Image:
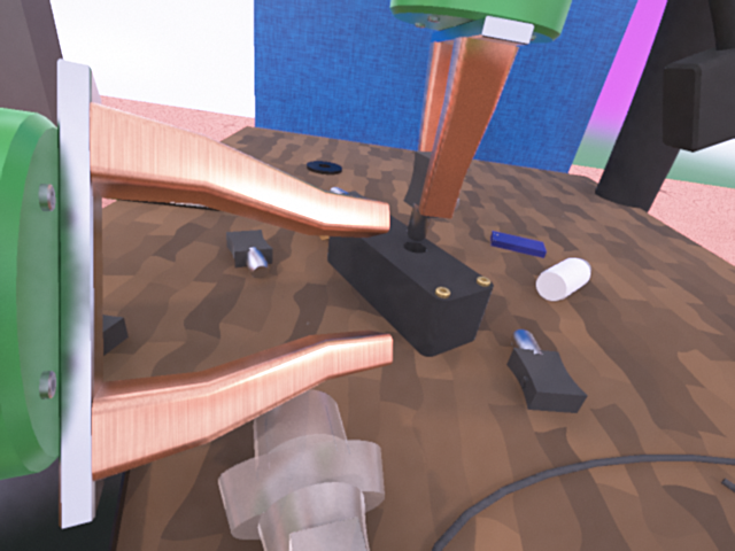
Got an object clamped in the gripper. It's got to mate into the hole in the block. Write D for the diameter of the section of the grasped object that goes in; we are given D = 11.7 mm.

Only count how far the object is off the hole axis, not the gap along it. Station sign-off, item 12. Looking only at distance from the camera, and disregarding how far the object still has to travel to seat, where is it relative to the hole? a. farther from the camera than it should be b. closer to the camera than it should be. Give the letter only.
a
